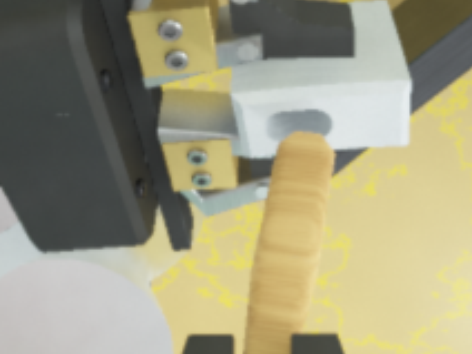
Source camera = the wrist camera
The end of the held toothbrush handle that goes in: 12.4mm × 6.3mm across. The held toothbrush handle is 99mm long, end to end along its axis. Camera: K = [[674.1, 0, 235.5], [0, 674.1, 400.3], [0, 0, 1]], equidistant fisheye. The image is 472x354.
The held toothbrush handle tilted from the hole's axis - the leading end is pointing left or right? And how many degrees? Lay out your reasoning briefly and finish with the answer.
Leading end at (308, 138)
30 mm back along its center line: (288, 247)
If it were straight, that would be at (317, 244)
The difference has a component of 28.7 px left
At about 5.27 px/mm, that's 28.7 / 5.27 = 5.4 mm
Its rear end leans asin(5.4 / 30) = 10° that way, so its leading end points right
Answer: right, 10°
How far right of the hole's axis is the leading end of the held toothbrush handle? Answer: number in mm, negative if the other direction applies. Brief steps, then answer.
Leading end at (308, 138), hole at (298, 126)
Gap along the axis ≈ 4.2 mm
Pushed straight in, it lands at (306, 126)
Its miss has a component of 8.3 px right
Scale that way ≈ 4.55 px/mm
Offset = 8.3 / 4.55 = 1.8 mm
Answer: 1.8
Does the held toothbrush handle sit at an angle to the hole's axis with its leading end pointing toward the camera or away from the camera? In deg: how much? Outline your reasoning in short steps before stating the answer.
If it were straight, the held toothbrush handle would be seen about 42° from end-on
It's seen about 45° from end-on
Its rear end leans 45 - 42 = 3° away from the camera, so its leading end points toward the camera
Answer: toward, 3°
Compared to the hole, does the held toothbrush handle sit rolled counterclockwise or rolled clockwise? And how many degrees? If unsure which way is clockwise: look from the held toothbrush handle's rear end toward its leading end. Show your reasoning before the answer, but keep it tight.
Across its leading end, its midline runs from (291, 136) to (325, 140)
Matched to the hole, that would run from (291, 138) to (325, 139)
So it's rolled about 6° clockwise
Answer: clockwise, 6°
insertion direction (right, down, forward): [0.01, -0.90, 0.44]
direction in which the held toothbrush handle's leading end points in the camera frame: [0.18, -0.91, 0.38]
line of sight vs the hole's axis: 41°
